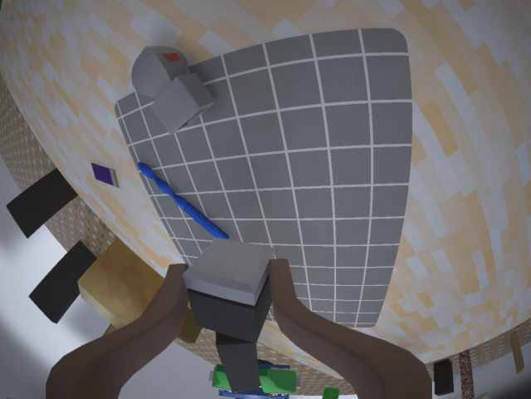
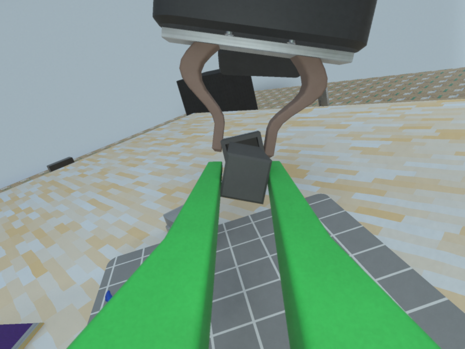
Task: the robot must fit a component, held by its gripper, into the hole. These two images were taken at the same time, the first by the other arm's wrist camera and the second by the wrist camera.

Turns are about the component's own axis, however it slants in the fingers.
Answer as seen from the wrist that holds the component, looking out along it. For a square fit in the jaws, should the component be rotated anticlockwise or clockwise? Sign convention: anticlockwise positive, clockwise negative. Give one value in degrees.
+11
